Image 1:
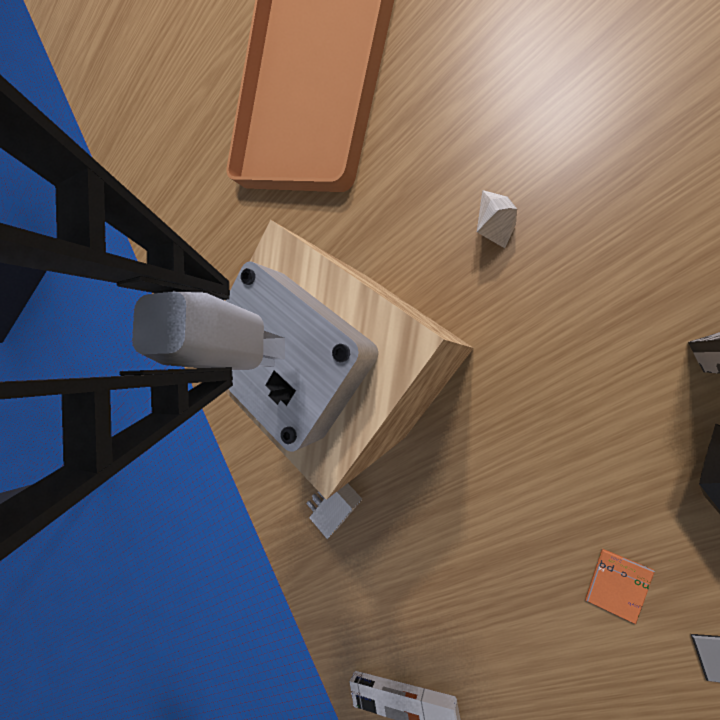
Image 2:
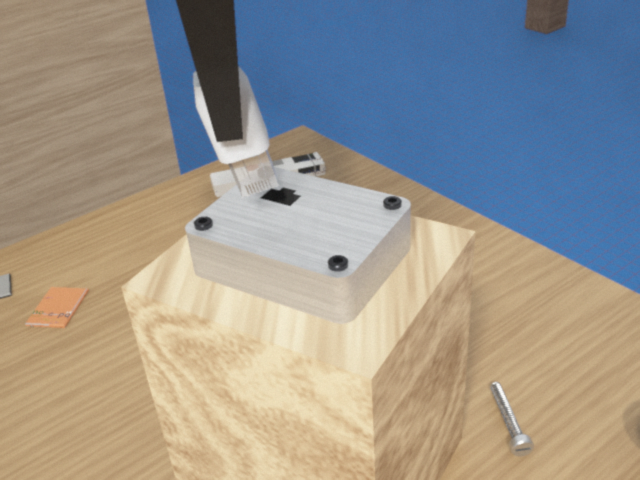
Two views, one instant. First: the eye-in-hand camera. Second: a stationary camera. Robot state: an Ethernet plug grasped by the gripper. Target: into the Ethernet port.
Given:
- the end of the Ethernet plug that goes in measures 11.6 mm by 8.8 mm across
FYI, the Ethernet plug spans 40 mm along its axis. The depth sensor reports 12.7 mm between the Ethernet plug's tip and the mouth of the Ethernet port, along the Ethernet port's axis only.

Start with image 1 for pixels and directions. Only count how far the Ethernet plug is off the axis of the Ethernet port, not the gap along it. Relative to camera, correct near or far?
Far
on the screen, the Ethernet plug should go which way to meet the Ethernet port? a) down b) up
a
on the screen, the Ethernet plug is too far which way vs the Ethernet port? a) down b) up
b
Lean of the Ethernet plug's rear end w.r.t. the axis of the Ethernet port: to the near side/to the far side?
near side
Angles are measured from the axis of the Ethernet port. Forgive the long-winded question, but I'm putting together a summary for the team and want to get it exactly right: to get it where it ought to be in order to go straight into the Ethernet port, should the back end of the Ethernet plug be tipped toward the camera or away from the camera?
Away
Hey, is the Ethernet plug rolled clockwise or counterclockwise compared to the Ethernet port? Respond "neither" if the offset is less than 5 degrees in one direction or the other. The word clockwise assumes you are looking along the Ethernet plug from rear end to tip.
counterclockwise
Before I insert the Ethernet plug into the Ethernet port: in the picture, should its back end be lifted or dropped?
Dropped
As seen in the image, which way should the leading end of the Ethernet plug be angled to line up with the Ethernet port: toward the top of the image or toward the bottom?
top
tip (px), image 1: (268, 349)
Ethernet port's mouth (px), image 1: (280, 387)
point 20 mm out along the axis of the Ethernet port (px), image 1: (236, 393)
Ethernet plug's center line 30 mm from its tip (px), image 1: (196, 332)
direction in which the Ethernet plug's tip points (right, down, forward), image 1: [0.23, 0.09, 0.97]
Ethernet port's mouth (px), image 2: (280, 197)
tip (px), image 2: (259, 185)
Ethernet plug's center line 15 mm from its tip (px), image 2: (243, 146)
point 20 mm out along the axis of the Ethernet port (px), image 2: (274, 142)
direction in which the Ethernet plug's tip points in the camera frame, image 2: [0.26, 0.72, 0.64]
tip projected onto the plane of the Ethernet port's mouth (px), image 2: (264, 220)
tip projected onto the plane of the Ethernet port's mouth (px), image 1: (293, 350)
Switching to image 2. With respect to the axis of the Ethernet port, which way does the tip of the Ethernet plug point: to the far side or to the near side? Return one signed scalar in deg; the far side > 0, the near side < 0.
5.5
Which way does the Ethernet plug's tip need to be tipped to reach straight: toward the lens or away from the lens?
Toward the lens, by 5.5°.
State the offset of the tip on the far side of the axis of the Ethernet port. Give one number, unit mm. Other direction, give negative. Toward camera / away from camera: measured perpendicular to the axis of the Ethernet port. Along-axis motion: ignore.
-13.2
